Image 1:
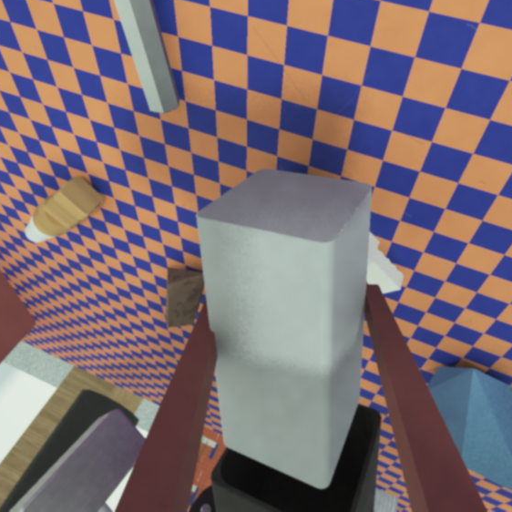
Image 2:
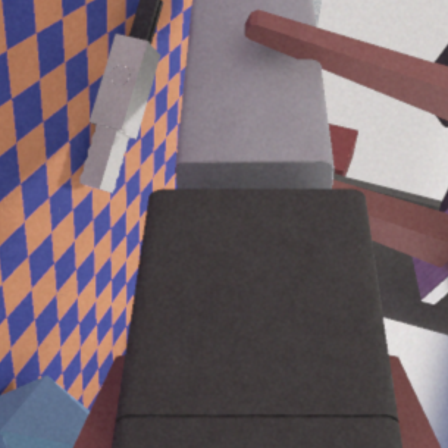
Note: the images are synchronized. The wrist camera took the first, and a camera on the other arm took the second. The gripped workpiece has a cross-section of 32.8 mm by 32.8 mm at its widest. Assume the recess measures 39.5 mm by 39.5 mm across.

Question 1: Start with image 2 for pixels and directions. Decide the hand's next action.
It's lined up and straight, so push it straight in.
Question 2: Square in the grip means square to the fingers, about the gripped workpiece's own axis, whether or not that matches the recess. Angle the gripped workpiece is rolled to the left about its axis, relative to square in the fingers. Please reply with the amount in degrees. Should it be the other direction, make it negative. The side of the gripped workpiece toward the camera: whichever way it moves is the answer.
24.9
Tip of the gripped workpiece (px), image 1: (294, 418)
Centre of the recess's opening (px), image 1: (301, 443)
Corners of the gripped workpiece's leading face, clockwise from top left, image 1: (271, 363), (361, 394), (326, 492), (220, 444)
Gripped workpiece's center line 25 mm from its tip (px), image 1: (293, 355)
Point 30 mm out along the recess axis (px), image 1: (299, 371)
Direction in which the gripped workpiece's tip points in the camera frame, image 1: [0.02, 0.92, 0.39]
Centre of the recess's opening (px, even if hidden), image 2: (257, 254)
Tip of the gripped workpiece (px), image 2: (254, 214)
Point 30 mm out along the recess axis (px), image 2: (257, 156)
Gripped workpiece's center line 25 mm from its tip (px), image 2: (253, 137)
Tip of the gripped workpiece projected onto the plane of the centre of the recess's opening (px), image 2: (254, 248)
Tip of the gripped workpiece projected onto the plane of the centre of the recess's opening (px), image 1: (295, 439)
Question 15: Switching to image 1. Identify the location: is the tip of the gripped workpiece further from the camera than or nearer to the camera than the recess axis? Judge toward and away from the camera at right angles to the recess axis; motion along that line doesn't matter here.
Further
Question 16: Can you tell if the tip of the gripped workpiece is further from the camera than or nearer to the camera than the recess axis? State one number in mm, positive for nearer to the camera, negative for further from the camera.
-1.4
